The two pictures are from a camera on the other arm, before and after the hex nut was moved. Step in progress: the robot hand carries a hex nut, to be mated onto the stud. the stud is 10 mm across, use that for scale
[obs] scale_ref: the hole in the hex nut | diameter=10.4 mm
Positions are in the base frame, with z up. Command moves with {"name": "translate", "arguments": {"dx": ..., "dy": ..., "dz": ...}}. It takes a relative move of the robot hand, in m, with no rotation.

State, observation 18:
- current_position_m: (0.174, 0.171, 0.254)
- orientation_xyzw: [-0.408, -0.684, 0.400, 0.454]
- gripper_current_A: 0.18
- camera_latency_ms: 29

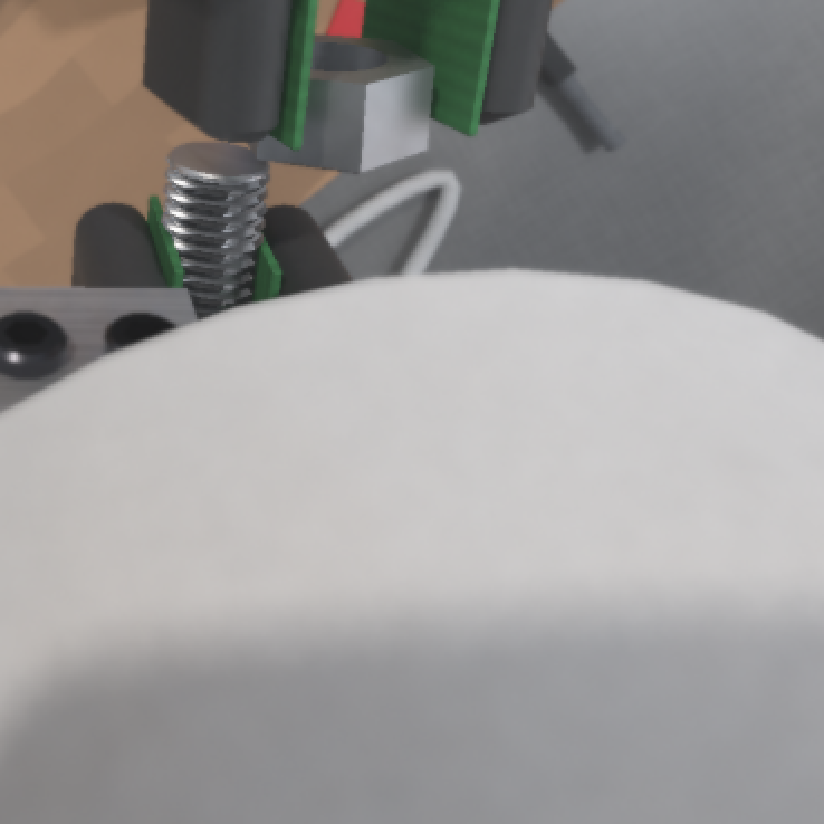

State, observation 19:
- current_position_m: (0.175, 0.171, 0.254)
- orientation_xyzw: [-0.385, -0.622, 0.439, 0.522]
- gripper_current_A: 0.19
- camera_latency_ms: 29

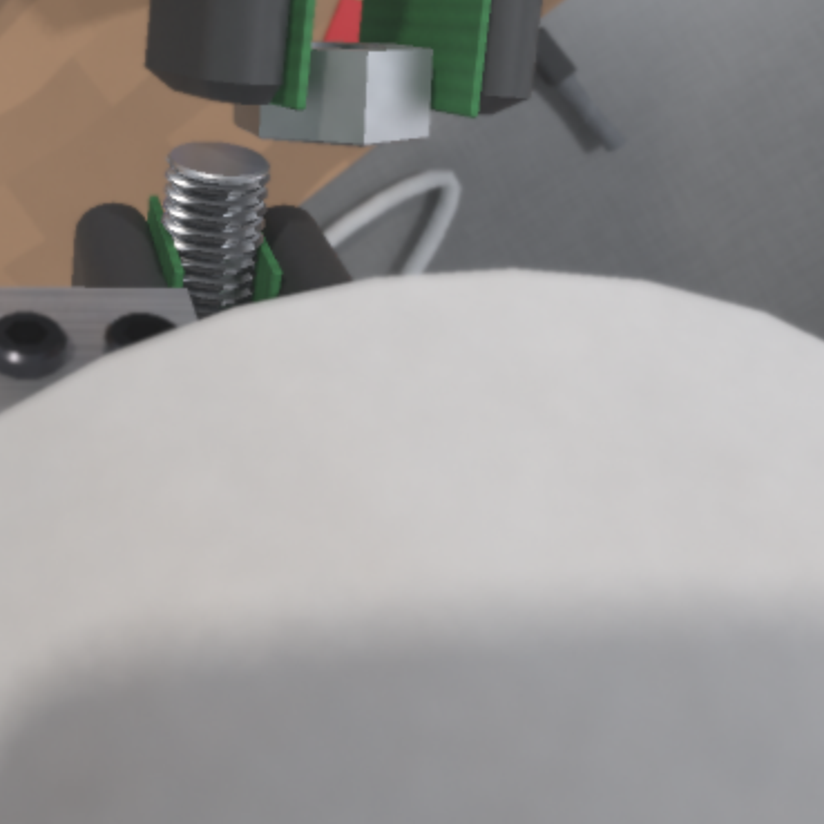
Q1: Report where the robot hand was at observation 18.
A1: (0.174, 0.171, 0.254)

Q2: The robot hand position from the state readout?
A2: (0.175, 0.171, 0.254)

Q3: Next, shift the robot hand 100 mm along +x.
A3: {"name": "translate", "arguments": {"dx": 0.100, "dy": 0.000, "dz": 0.000}}
